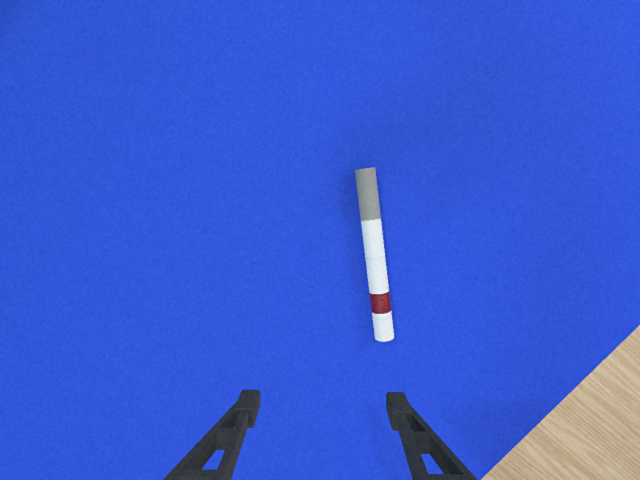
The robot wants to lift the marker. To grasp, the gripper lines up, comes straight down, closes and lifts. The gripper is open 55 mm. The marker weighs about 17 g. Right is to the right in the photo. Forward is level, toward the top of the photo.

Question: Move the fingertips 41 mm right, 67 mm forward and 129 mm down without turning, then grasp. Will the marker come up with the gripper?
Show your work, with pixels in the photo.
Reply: Open fingertips: (341, 222) and (413, 223)
Their height above the table: 18 mm
Way in: clear.
Between the pads: nothing. They close 2 mm short of it.
Answer: No

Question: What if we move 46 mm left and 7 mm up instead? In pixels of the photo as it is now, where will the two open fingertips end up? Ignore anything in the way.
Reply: (149, 407) and (279, 409)

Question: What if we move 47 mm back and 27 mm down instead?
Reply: (271, 452) and (375, 454)
